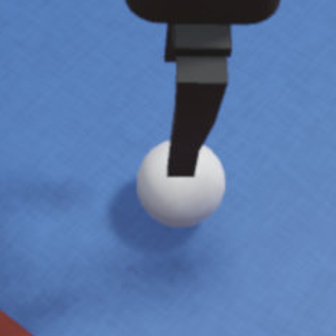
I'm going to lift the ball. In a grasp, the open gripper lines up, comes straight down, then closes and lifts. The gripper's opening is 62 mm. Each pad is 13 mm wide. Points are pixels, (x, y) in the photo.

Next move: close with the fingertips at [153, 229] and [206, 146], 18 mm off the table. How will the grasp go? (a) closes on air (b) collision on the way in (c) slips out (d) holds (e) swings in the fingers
d
